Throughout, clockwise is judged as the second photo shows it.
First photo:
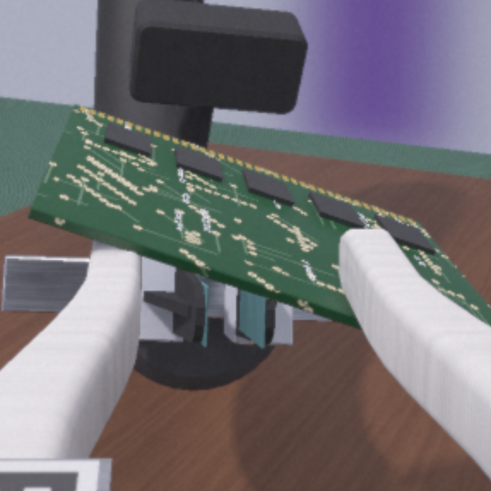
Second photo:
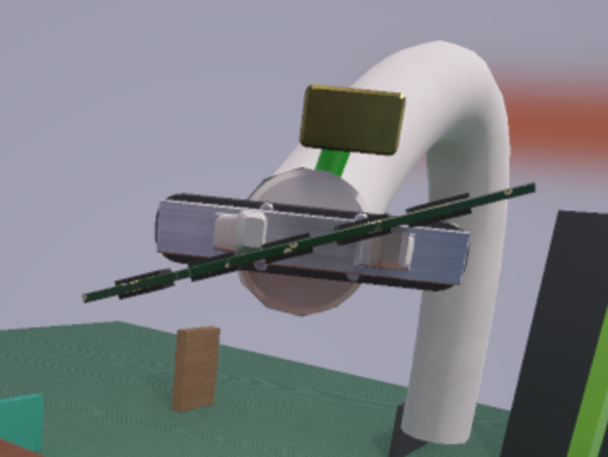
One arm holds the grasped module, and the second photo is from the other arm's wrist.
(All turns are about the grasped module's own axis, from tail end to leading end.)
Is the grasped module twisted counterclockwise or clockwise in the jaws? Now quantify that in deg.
counterclockwise, 19°
